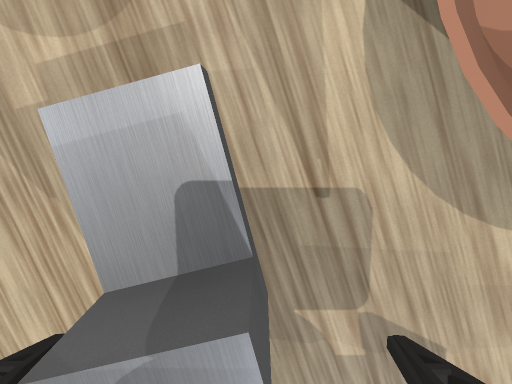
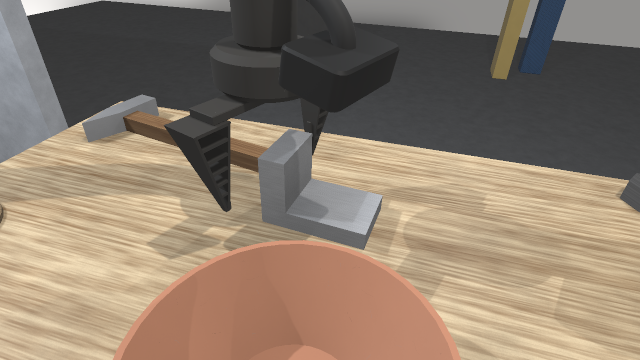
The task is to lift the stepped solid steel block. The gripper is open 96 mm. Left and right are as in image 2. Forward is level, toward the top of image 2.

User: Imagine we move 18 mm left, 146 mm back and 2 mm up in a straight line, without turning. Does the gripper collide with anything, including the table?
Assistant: Yes.
